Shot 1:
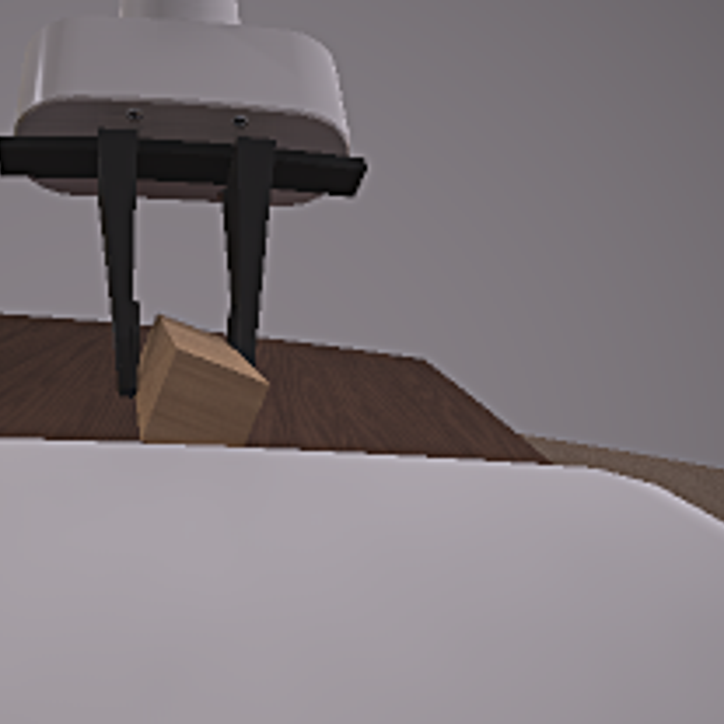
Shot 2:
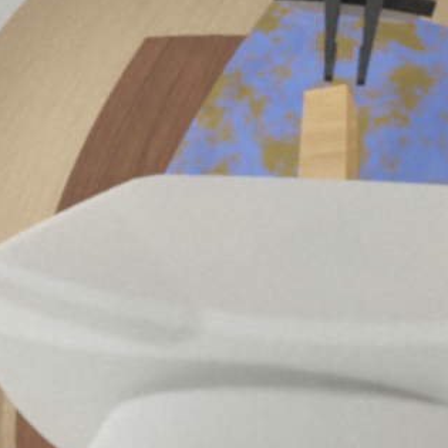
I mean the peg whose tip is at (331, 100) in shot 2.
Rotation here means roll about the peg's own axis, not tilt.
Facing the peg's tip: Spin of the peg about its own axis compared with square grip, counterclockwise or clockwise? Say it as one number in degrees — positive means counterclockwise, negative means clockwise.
-18.2
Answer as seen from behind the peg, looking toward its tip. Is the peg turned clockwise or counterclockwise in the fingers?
Counterclockwise
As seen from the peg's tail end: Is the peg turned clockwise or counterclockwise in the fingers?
Counterclockwise
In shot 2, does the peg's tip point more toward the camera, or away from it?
Away
